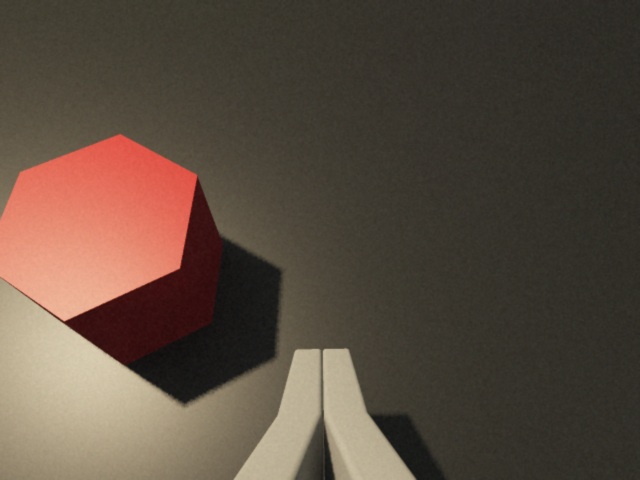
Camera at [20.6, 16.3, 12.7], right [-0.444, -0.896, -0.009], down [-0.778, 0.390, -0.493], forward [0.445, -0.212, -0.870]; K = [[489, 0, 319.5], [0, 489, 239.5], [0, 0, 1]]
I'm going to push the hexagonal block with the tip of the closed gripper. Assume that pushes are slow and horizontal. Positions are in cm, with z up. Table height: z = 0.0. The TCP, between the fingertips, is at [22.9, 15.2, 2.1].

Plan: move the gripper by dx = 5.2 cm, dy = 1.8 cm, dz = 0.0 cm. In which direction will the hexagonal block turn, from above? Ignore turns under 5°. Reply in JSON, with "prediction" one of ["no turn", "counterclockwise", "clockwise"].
{"prediction": "counterclockwise"}

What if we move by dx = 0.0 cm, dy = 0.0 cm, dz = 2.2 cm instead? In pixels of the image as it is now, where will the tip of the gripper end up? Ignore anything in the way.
[322, 354]

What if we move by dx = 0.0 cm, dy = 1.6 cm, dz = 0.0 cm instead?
[251, 419]
